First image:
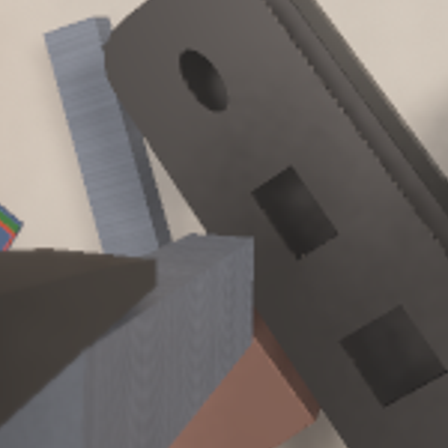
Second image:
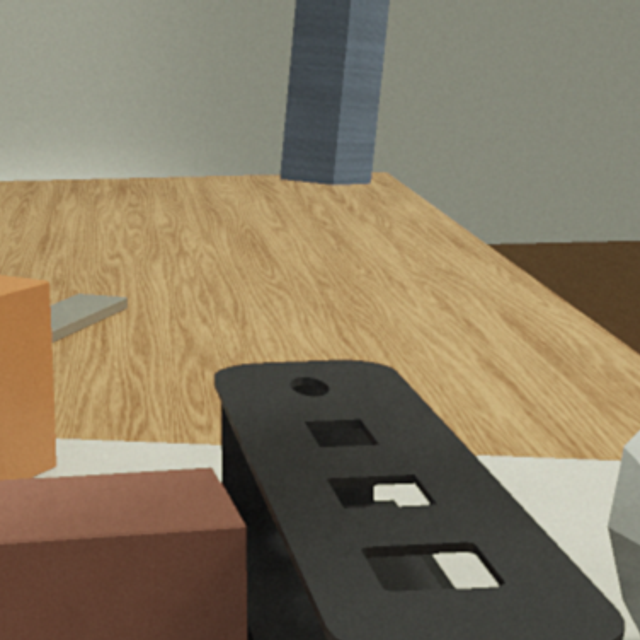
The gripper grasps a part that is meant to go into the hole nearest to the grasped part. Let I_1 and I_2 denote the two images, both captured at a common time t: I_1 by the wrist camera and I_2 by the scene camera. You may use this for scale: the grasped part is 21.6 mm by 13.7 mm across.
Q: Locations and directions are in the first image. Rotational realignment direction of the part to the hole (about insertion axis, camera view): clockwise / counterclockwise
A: counterclockwise
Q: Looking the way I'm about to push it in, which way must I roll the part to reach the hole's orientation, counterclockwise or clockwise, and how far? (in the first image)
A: Counterclockwise, 36°.
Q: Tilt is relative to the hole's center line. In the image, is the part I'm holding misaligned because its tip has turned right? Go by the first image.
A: No
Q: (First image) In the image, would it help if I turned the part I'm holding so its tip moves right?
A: Yes
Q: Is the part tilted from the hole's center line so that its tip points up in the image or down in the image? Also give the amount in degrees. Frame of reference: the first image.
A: 6 degrees down
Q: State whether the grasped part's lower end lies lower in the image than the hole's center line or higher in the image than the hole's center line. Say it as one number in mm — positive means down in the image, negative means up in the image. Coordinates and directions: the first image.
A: 3.5
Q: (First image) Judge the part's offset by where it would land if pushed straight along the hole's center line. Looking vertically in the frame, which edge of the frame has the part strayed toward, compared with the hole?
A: The bottom edge
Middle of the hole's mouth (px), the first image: (293, 213)
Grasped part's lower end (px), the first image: (220, 287)
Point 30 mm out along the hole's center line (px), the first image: (269, 237)
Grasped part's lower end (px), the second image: (326, 181)
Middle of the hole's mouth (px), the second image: (340, 432)
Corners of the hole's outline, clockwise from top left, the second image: (304, 421), (360, 419), (379, 444), (320, 447)
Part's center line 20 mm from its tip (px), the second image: (334, 95)
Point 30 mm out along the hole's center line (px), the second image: (342, 314)
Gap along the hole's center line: 62.3 mm
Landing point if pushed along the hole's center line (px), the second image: (323, 434)
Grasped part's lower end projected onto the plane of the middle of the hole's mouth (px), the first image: (283, 224)
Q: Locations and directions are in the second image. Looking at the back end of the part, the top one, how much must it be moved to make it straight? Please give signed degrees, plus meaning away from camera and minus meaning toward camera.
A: -4°
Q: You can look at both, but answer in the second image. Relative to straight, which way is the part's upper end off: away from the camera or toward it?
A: Its upper end is off away from the camera.
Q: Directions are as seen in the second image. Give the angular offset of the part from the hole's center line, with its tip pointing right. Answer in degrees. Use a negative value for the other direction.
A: -5
